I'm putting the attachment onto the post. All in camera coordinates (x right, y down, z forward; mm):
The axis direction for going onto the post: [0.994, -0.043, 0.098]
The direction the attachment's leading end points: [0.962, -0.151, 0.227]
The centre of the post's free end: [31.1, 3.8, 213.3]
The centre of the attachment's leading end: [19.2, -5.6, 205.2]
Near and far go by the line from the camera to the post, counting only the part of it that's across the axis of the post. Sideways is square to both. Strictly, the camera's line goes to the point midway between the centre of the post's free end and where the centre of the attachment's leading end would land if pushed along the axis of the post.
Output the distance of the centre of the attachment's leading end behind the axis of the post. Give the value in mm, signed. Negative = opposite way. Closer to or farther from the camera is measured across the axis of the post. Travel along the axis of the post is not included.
-6.9

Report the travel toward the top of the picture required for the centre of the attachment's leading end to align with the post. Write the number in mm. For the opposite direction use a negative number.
-9.9

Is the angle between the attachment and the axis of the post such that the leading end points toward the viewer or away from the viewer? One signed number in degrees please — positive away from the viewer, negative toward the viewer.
+8

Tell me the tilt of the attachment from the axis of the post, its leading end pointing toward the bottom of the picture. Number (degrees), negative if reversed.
-6
